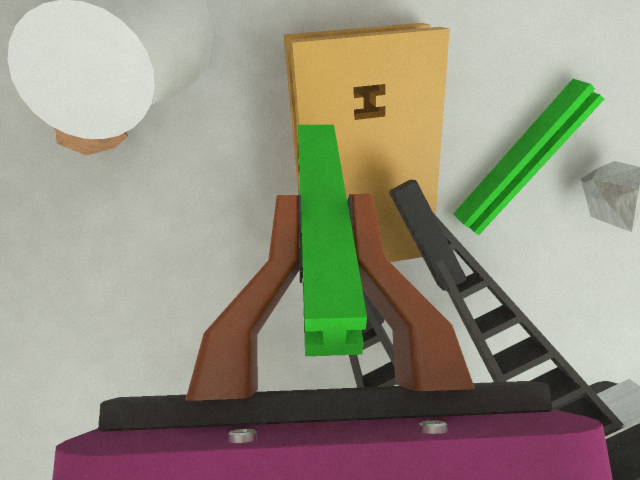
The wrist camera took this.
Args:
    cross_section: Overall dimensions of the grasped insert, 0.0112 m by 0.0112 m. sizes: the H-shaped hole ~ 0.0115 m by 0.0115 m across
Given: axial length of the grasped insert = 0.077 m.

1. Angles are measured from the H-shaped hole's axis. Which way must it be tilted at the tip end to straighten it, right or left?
left
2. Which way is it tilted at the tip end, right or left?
right
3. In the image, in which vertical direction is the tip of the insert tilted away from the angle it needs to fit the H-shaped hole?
Up
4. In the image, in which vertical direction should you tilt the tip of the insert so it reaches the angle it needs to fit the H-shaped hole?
Down
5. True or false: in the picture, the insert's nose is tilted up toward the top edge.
True
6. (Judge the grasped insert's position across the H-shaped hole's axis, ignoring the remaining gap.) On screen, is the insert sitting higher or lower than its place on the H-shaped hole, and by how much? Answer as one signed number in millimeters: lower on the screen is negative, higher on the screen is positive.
-7 mm
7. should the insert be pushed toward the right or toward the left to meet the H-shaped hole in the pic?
toward the right
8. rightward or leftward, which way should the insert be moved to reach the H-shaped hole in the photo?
rightward
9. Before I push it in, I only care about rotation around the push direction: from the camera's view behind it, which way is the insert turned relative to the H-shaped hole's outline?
Clockwise
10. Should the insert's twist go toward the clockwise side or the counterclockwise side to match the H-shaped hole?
counterclockwise
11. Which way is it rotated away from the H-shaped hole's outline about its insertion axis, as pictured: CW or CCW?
CW
